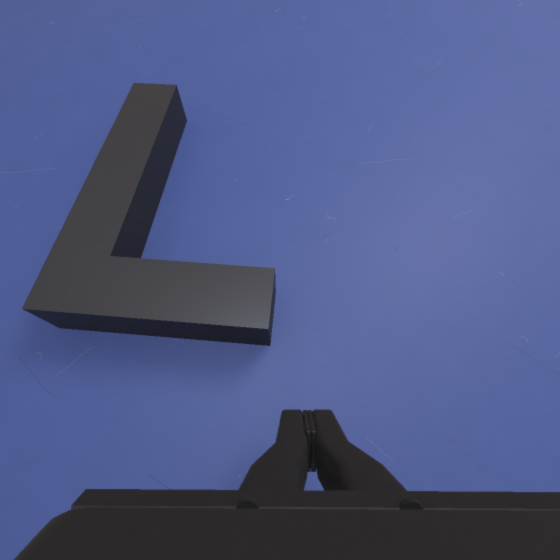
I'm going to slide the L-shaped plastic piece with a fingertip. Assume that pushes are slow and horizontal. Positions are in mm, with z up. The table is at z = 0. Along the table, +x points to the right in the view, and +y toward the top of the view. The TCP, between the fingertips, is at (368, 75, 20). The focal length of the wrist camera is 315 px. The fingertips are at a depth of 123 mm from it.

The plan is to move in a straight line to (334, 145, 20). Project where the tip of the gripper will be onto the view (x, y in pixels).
(233, 270)

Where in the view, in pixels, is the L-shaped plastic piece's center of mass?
(144, 221)

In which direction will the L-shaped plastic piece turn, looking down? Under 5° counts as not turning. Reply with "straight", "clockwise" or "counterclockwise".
counterclockwise

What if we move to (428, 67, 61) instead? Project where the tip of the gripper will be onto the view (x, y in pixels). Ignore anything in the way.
(551, 453)
